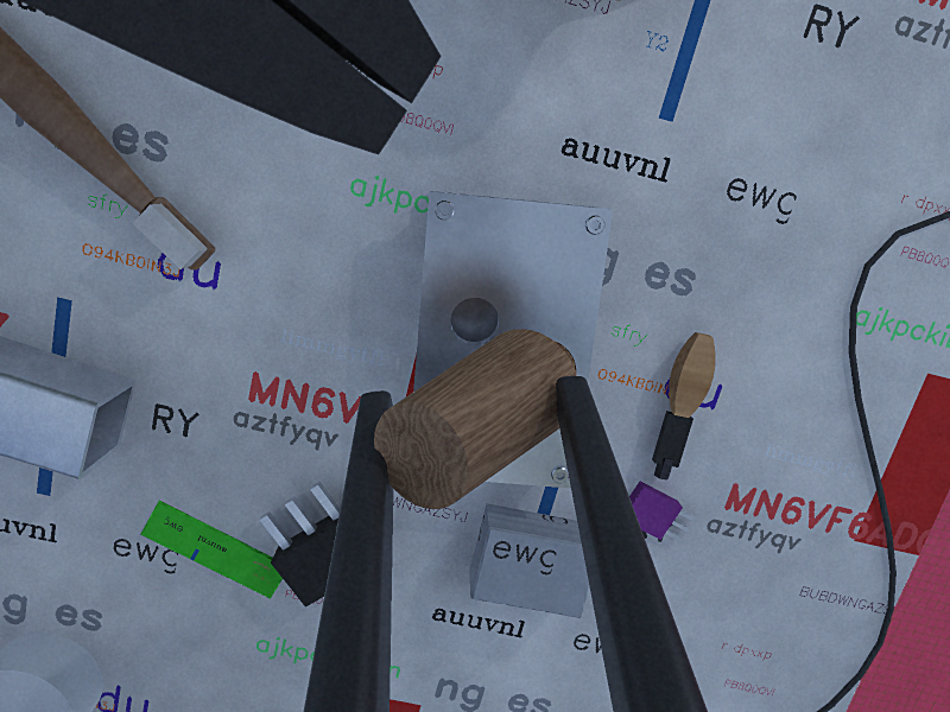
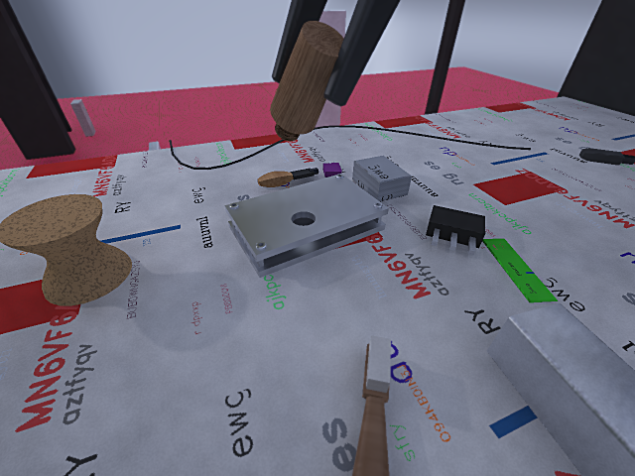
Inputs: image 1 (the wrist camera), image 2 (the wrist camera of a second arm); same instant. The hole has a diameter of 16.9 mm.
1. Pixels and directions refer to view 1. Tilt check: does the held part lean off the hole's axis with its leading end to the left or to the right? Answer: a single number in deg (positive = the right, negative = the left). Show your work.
Leading end at (549, 366)
50 mm back along its center line: (450, 435)
If it were straight, that would be at (586, 435)
The difference has a component of 132.2 px to the left
At about 4.96 px/mm, that's 132.2 / 4.96 = 26.7 mm
Its rear end leans asin(26.7 / 50) = 32° that way, so its leading end points to the right
So: 32
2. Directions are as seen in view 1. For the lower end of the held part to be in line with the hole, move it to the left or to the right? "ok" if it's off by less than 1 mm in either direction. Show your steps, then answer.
Leading end at (549, 366), hole at (474, 321)
Gap along the axis ≈ 54.3 mm
Pushed straight in, it lands at (527, 324)
Its miss has a component of 52.9 px to the right
Scale that way ≈ 2.88 px/mm
Offset = 52.9 / 2.88 = 18.4 mm
So: Left
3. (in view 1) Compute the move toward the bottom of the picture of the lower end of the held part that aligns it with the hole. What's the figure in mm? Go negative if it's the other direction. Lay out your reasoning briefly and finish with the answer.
Leading end at (549, 366), hole at (474, 321)
Gap along the axis ≈ 54.3 mm
Pushed straight in, it lands at (527, 324)
Its miss has a component of 3.3 px toward the bottom of the picture
Scale that way ≈ 2.82 px/mm
Offset = 3.3 / 2.82 = 1.2 mm
So: -1.2
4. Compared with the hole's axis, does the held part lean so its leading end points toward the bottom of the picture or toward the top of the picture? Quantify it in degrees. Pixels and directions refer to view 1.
Up, 3°
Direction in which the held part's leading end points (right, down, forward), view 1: [0.51, -0.27, 0.82]
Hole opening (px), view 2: (303, 218)
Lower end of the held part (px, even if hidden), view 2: (286, 131)
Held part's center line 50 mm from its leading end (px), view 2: (316, 60)
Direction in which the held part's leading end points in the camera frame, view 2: [-0.37, 0.40, 0.84]
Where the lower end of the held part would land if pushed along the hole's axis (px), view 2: (290, 205)
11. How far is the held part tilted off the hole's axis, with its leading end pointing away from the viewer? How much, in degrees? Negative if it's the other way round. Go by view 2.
27
